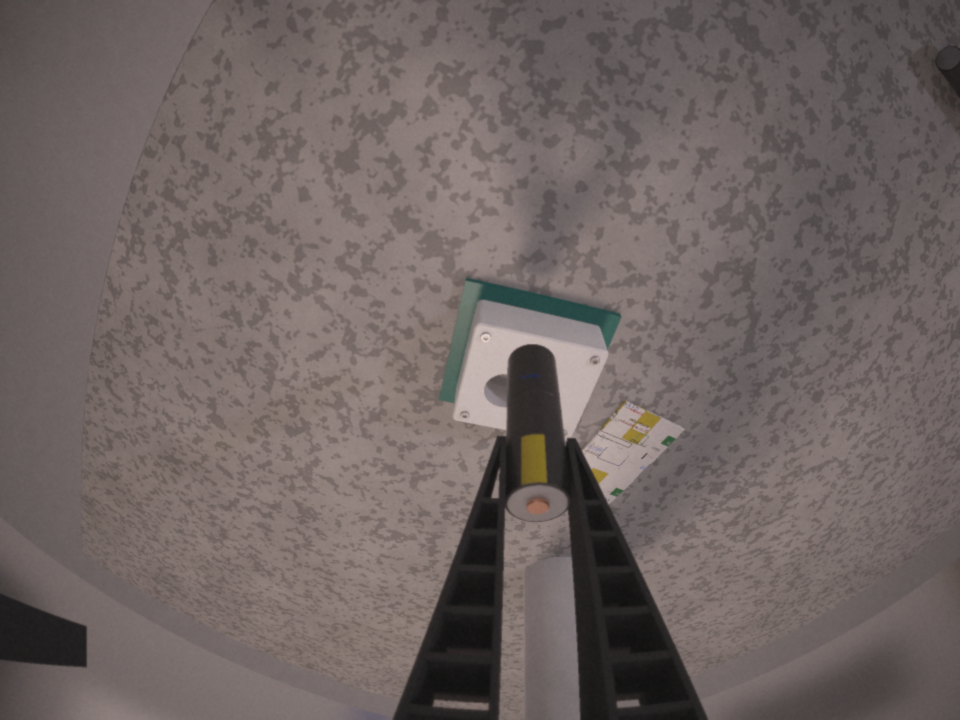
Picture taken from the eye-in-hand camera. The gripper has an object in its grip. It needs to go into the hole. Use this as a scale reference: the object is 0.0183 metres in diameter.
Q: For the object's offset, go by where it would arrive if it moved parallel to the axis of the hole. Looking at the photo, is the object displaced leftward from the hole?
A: No

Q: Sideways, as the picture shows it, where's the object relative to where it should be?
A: Too far right

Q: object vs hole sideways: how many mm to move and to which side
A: 11.4 mm, left

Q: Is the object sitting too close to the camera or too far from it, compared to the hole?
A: Too close

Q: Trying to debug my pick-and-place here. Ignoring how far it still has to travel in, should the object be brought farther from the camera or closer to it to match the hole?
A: Farther

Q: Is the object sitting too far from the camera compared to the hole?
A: No
